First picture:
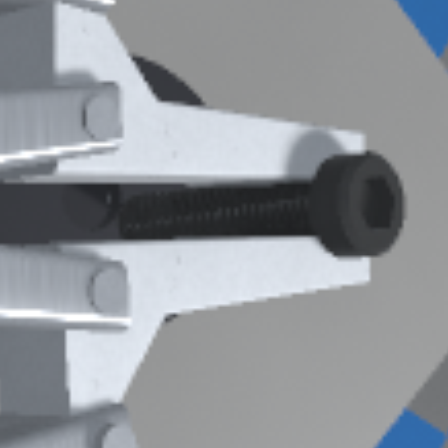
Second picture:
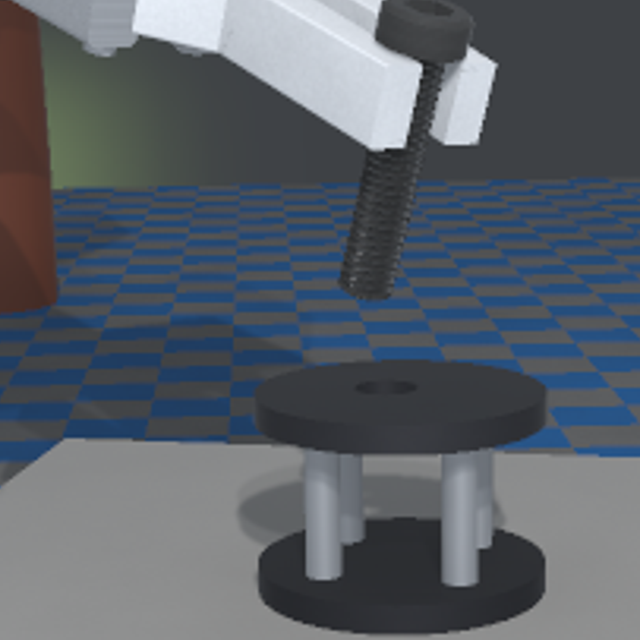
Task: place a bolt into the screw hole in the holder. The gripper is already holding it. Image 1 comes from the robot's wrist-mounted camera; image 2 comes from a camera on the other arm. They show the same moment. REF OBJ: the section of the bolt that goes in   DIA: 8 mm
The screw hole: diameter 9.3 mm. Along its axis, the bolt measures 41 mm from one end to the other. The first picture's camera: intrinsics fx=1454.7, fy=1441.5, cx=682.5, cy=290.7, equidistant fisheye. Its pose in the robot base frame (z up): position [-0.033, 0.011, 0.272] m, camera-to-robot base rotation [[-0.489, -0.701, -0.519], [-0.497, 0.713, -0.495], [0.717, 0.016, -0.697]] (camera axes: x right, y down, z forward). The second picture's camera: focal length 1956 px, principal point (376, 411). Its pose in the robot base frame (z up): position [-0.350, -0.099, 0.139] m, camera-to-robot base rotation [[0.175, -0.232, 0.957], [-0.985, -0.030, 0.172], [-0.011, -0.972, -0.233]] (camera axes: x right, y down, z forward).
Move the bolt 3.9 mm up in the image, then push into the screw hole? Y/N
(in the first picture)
No. Tilt the bolt's tail end 19° towards the camera, pivoting on its tip. Then make that move, and push it straight in.
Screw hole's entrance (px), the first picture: (92, 198)
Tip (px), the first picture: (137, 223)
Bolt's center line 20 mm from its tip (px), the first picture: (246, 214)
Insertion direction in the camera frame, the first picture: [-0.72, -0.02, 0.70]
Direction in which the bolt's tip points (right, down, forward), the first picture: [-0.90, 0.03, 0.43]
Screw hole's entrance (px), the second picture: (386, 387)
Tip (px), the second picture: (365, 289)
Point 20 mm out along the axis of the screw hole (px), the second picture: (384, 247)
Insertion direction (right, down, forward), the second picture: [0.01, 0.97, 0.23]
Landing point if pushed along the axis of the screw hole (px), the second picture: (366, 392)
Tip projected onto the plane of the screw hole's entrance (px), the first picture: (95, 225)
